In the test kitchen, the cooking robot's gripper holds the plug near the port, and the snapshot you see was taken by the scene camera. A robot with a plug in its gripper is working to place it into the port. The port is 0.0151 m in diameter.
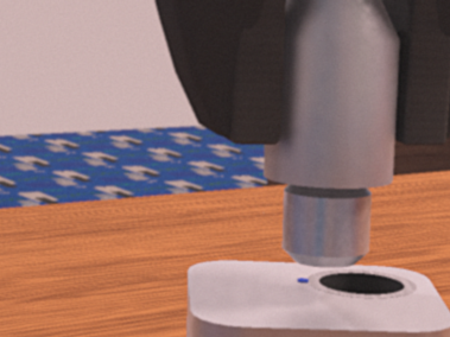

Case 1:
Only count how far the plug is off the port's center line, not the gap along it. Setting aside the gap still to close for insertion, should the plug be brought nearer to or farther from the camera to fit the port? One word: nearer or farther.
farther
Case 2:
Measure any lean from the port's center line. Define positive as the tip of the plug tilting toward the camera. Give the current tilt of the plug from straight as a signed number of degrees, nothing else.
2
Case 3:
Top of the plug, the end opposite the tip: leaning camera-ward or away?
Away
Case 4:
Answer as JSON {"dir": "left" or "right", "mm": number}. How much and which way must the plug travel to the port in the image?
{"dir": "right", "mm": 6}
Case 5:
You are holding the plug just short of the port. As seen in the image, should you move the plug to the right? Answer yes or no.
Yes
